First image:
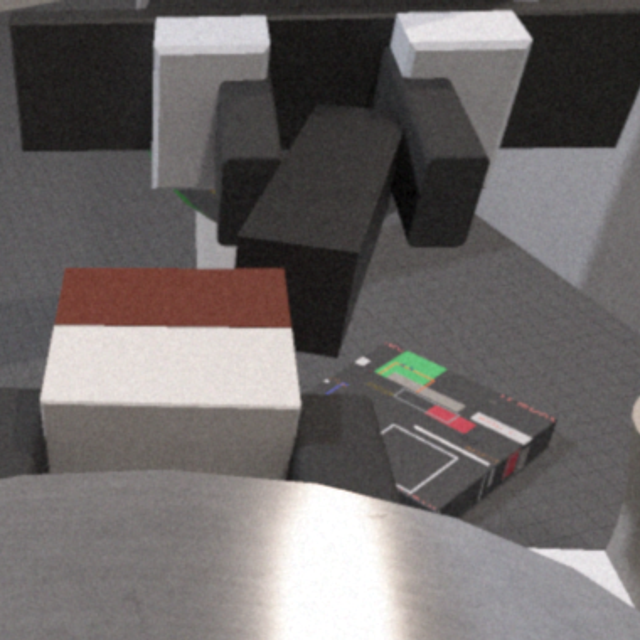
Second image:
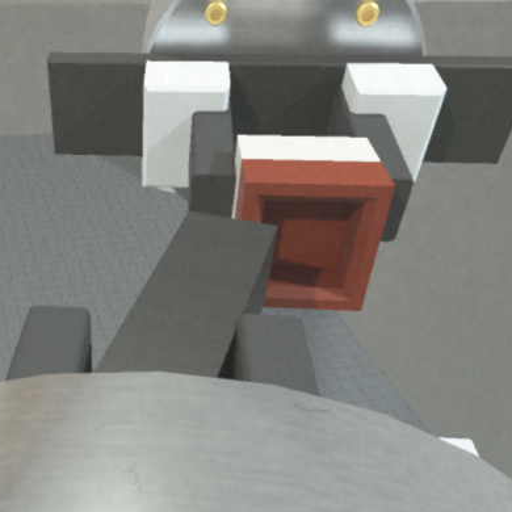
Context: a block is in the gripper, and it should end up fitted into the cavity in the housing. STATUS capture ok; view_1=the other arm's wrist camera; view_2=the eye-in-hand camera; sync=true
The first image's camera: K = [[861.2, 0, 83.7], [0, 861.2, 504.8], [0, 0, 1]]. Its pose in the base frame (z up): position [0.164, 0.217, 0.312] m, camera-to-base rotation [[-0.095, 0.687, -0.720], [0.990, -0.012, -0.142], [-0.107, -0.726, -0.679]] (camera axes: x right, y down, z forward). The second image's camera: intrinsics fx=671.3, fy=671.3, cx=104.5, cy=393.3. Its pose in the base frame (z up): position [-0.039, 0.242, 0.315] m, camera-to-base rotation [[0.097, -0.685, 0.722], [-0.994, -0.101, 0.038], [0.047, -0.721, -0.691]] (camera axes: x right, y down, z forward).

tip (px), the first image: [288, 298]
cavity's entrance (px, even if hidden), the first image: [170, 355]
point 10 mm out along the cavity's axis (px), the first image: [171, 309]
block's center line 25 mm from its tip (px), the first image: [323, 221]
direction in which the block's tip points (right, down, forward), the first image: [-0.37, 0.62, -0.69]
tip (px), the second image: [228, 256]
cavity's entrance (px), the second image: [306, 250]
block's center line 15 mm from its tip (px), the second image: [204, 307]
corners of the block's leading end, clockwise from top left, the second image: [188, 210], [277, 225], [265, 300], [184, 283]
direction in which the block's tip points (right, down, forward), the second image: [0.37, -0.67, 0.64]
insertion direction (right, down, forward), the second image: [0.09, -0.64, 0.77]
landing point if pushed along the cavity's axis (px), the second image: [226, 233]
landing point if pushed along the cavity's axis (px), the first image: [294, 339]
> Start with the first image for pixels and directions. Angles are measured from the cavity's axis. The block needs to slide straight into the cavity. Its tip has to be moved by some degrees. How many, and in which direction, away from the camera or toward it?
8 degrees, away from the camera.
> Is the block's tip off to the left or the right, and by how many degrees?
The left, 16°
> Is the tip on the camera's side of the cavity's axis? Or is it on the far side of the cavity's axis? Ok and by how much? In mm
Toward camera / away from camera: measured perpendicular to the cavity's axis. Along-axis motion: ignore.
1.1 mm to the camera's side
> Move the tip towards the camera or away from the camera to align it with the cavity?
away
